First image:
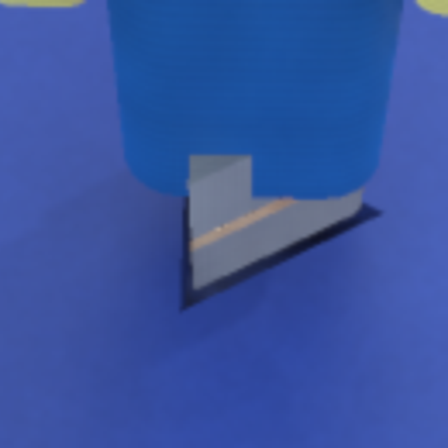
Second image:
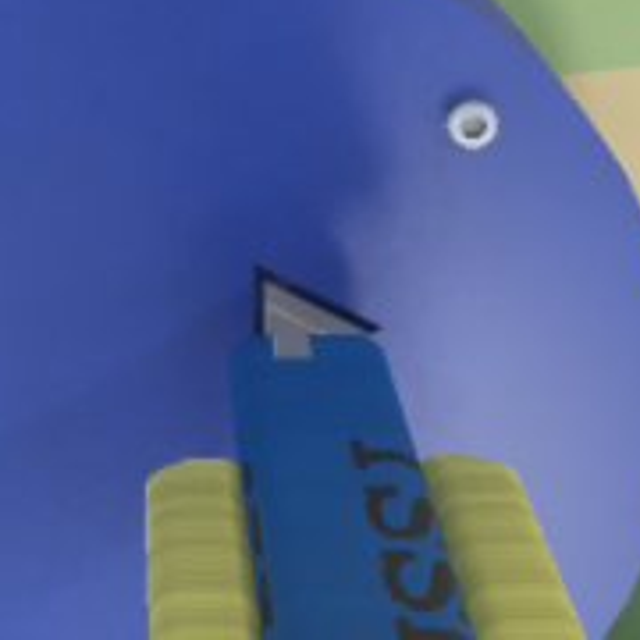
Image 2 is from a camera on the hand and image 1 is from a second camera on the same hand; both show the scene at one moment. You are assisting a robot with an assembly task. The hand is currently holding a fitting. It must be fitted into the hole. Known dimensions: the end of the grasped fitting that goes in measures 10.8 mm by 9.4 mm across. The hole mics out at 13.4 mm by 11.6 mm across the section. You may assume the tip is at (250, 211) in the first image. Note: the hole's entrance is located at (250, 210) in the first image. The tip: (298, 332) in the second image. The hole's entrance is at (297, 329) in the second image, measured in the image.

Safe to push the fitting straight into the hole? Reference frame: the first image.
Yes. It's lined up and straight, so guide it straight in.
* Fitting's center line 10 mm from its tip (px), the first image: (253, 70)
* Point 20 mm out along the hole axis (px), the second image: (333, 493)
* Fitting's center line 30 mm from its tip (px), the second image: (359, 606)
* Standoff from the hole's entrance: 0.2 mm
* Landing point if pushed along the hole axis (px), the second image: (297, 331)
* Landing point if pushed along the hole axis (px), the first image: (250, 213)

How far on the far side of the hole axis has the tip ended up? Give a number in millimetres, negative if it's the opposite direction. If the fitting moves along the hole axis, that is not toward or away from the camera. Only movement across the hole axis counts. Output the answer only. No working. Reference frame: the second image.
0.2
